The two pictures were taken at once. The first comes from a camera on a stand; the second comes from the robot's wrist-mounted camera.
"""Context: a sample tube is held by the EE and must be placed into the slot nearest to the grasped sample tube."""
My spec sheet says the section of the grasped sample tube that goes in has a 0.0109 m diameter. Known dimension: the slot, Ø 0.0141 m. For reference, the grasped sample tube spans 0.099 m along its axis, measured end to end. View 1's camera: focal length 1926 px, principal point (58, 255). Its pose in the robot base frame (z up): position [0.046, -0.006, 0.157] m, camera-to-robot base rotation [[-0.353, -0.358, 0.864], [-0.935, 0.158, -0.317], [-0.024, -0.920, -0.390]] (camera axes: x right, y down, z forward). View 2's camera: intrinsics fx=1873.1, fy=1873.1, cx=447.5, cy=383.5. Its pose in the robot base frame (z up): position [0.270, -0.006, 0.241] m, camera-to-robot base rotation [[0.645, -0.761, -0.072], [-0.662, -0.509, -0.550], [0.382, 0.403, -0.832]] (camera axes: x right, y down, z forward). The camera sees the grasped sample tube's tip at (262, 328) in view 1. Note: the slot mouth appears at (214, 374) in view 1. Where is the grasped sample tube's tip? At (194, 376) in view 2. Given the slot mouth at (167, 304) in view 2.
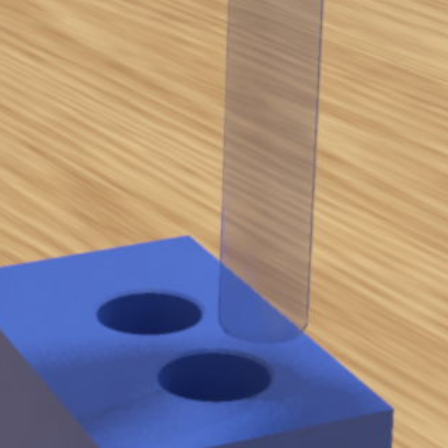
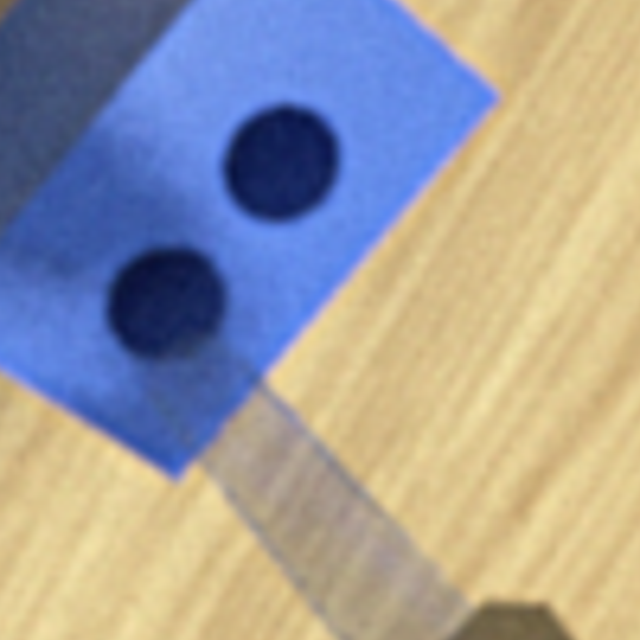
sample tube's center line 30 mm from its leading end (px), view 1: (272, 88)
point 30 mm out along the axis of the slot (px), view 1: (216, 146)
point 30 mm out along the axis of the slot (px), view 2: (244, 415)
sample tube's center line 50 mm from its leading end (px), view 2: (376, 592)
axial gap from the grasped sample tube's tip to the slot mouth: 7.0 mm
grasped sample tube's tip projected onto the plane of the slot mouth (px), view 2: (177, 351)
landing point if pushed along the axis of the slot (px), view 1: (261, 379)
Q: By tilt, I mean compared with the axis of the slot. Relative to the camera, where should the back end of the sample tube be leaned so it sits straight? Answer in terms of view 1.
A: Toward the camera
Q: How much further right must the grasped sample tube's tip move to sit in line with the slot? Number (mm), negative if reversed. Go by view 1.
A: -5.9
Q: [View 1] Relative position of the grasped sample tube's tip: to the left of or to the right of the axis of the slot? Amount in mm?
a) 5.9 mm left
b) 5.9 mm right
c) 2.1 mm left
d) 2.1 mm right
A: b
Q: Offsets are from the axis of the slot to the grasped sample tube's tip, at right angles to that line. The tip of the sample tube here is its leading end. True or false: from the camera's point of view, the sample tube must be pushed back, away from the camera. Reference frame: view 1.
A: True
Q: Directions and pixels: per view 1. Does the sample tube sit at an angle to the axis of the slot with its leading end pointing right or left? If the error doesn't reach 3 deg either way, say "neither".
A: neither
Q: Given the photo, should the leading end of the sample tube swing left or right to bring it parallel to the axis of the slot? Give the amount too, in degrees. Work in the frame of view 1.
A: right, 1 deg
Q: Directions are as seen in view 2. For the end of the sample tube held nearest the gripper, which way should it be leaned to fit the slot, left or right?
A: left
